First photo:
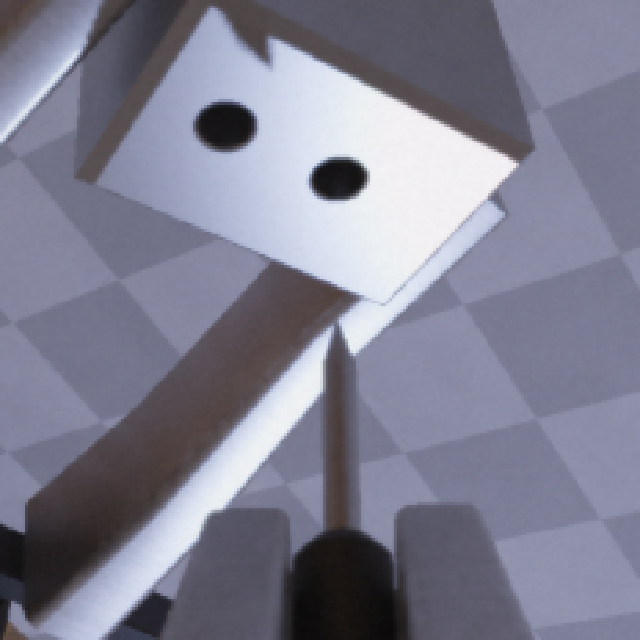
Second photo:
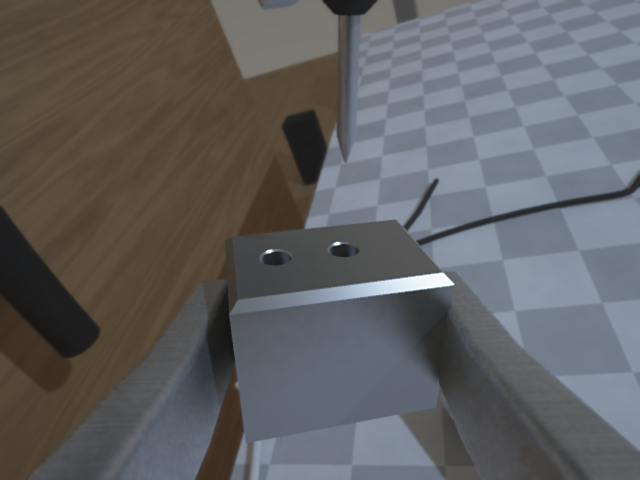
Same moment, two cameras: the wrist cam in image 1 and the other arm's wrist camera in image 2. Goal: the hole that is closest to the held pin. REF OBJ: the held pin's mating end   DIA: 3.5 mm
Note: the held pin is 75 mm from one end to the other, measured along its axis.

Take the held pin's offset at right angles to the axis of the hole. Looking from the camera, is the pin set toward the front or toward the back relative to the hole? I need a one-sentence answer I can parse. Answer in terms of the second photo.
It is set toward the front.
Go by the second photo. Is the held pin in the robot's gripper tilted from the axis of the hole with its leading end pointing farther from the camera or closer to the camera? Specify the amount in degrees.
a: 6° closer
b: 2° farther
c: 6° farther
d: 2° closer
c
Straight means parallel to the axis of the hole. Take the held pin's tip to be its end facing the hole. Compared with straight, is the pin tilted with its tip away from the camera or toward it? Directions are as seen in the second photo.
It's tilted with its tip away from the camera.
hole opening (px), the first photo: (339, 179)
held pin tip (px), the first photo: (337, 323)
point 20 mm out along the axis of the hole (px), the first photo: (357, 311)
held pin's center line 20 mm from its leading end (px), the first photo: (341, 493)
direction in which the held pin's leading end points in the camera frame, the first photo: [-0.01, -0.82, 0.57]
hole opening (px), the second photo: (343, 249)
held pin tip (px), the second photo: (345, 162)
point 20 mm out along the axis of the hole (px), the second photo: (345, 157)
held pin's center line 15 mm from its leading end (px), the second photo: (347, 79)
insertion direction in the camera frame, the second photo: [0.01, 0.89, 0.46]
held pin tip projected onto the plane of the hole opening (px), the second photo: (344, 255)
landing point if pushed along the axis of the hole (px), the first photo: (321, 193)
